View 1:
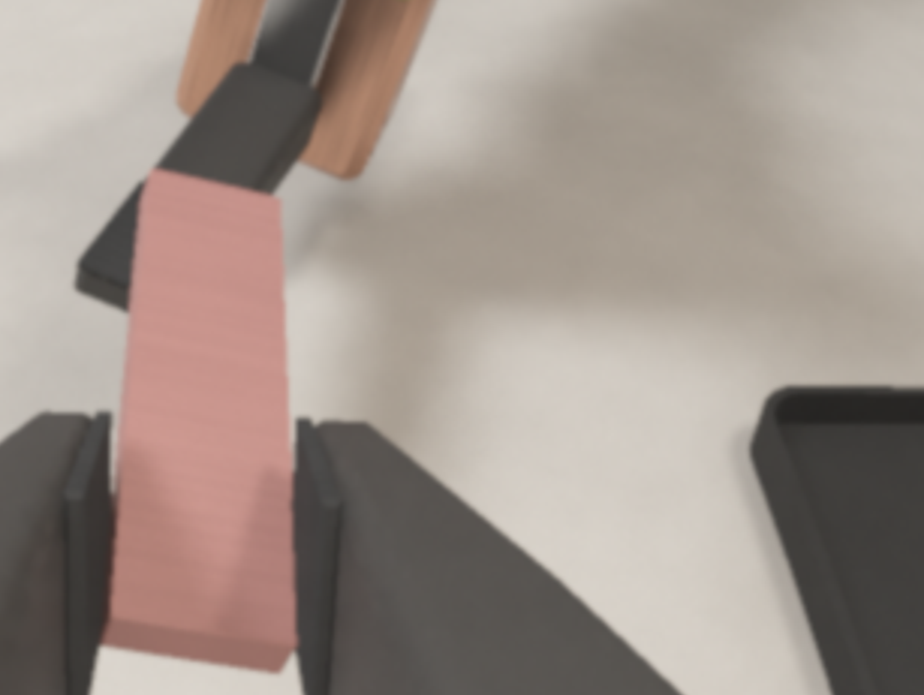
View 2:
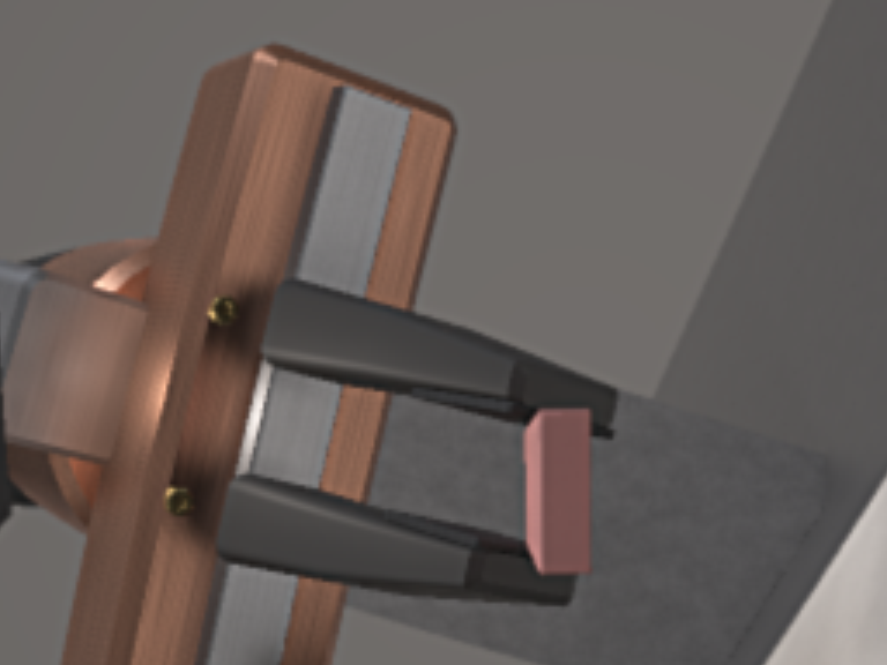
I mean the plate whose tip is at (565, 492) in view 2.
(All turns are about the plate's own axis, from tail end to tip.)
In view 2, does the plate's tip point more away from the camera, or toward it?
Toward
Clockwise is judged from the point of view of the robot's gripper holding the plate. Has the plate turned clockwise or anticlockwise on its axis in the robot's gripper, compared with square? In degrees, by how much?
13.5 degrees clockwise
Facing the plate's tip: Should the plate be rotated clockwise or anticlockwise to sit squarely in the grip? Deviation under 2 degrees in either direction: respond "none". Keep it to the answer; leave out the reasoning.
Clockwise
